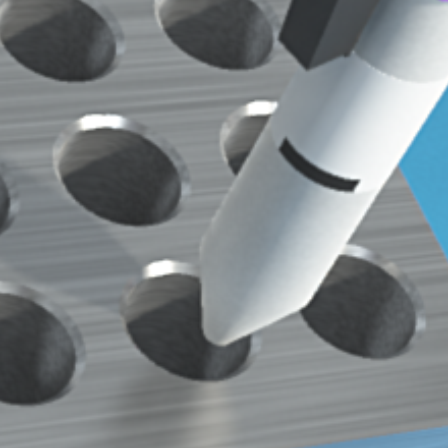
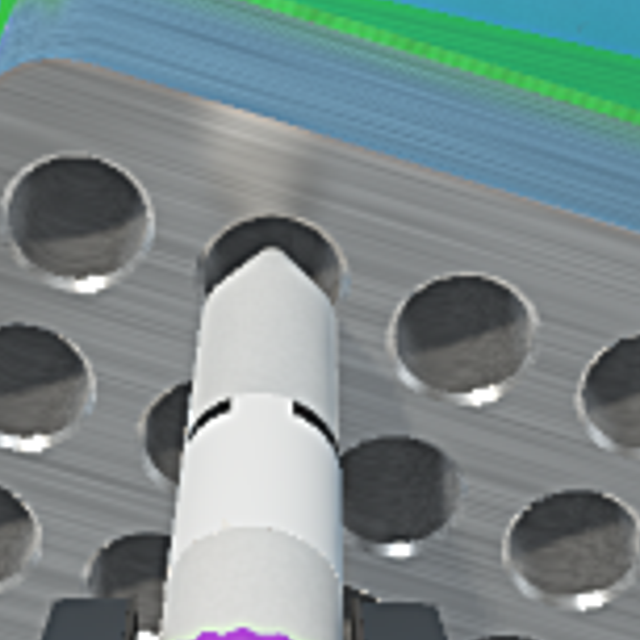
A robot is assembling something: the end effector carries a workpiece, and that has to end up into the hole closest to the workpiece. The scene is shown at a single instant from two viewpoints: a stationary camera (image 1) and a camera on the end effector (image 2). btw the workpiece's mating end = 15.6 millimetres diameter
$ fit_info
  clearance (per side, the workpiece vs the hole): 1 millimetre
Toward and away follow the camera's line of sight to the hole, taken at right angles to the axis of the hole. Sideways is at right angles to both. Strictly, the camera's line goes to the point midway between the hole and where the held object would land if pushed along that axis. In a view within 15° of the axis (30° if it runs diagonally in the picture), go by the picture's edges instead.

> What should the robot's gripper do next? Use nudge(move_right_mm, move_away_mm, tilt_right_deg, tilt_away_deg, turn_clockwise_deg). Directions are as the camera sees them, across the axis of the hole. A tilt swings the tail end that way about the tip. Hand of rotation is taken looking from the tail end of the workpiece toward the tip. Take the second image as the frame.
nudge(0.0, 4.3, 2, 1, 0)
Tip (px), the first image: (217, 333)
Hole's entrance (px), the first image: (190, 320)
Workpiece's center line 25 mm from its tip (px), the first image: (291, 209)
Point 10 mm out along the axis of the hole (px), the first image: (215, 273)
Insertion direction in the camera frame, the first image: [-0.28, 0.56, 0.78]
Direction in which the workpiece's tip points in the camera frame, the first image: [-0.32, 0.57, 0.76]
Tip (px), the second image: (272, 262)
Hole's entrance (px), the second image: (272, 281)
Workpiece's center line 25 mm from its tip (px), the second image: (265, 384)
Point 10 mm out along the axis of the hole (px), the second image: (273, 327)
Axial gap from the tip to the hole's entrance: 0.2 cm
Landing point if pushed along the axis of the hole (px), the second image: (271, 252)
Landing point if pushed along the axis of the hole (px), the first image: (211, 344)
